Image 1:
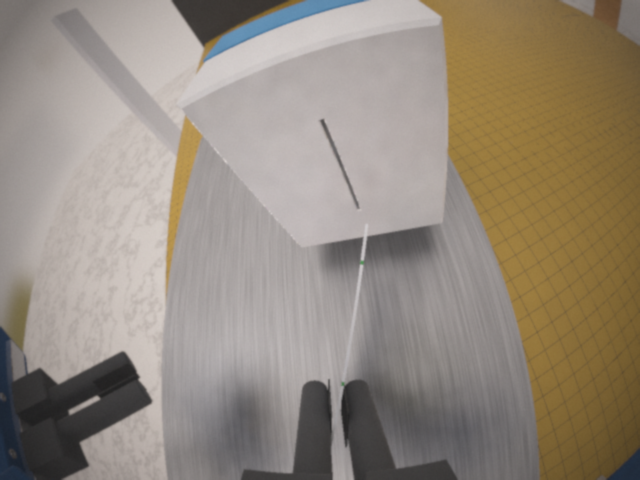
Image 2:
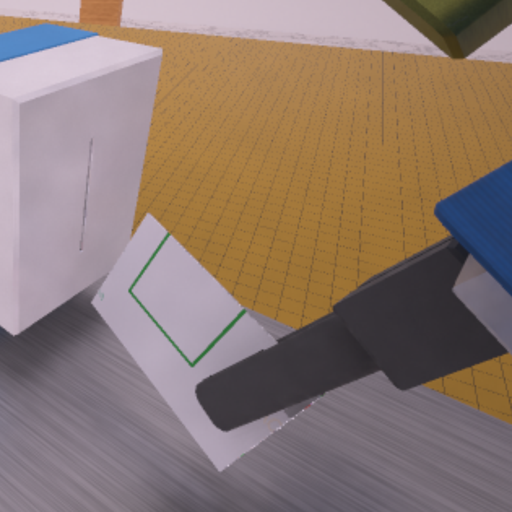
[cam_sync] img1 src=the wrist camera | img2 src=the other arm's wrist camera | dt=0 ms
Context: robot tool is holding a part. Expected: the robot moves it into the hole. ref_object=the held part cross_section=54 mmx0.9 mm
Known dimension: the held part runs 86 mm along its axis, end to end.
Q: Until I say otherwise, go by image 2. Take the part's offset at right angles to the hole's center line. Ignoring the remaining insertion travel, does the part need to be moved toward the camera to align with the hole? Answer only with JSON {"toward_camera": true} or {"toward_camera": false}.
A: {"toward_camera": true}
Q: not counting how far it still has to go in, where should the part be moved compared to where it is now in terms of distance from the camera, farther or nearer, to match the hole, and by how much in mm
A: nearer, 15.7 mm
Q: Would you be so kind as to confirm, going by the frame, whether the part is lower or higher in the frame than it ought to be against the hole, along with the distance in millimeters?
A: Lower, 17.6 mm
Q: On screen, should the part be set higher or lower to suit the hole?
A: higher
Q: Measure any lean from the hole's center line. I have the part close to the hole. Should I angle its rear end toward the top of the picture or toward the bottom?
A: Top
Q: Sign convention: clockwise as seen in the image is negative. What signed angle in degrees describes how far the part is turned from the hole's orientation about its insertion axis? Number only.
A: -13.1
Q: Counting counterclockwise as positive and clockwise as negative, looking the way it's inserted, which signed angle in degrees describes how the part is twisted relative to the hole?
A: -13.1°
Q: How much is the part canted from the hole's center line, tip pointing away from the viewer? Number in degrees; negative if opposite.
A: 3.9
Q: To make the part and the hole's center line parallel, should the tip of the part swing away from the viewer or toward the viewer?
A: Toward
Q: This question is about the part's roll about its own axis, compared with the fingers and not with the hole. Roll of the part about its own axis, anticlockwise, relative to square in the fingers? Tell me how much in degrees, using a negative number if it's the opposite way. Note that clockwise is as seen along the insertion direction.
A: 7.6
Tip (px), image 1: (364, 241)
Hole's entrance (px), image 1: (344, 173)
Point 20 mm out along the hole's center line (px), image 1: (347, 215)
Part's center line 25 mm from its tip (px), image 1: (356, 300)
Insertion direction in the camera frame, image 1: [-0.01, -0.88, 0.48]
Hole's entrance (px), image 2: (86, 199)
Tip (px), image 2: (117, 261)
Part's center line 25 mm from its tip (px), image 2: (153, 303)
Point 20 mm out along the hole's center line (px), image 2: (125, 217)
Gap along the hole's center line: 18.9 mm
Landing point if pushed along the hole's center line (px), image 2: (84, 243)
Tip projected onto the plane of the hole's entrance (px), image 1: (360, 205)
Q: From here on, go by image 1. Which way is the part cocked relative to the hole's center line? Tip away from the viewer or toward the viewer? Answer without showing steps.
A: Toward
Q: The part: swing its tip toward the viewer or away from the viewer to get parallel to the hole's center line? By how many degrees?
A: 15.0° away
